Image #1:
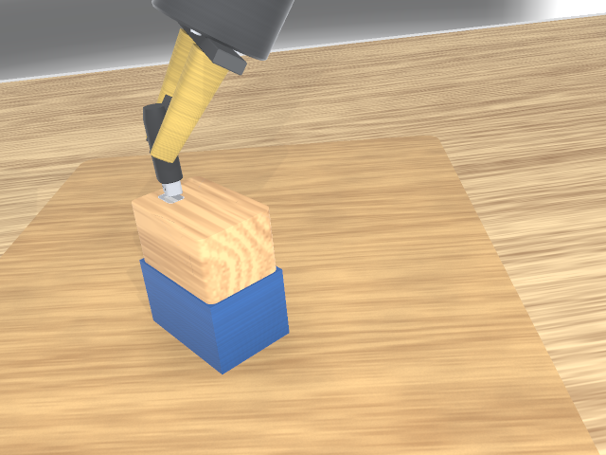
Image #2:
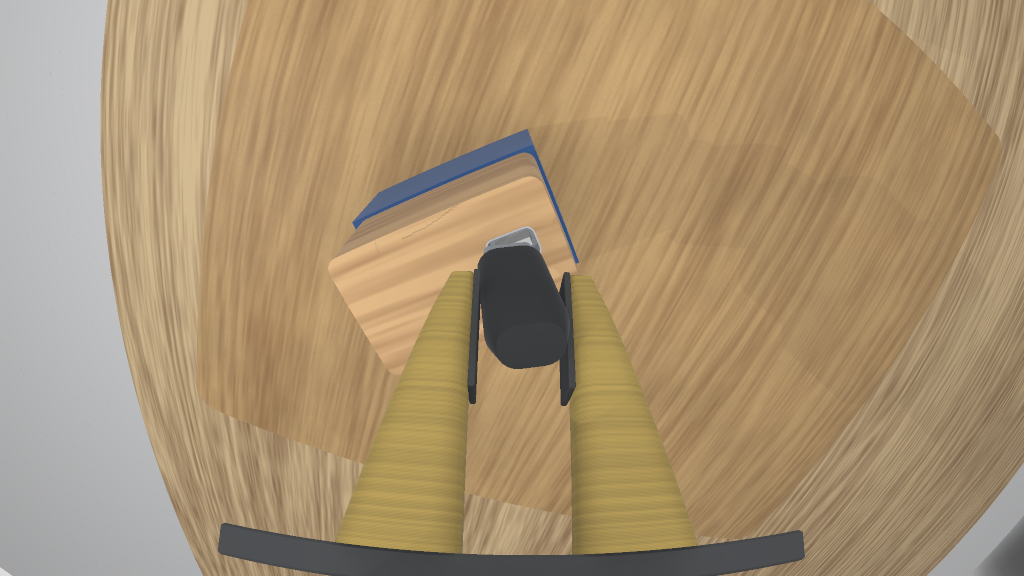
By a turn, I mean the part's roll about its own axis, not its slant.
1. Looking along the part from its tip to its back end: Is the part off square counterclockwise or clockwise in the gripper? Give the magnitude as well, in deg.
Clockwise, 7 deg
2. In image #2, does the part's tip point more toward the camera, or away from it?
Away
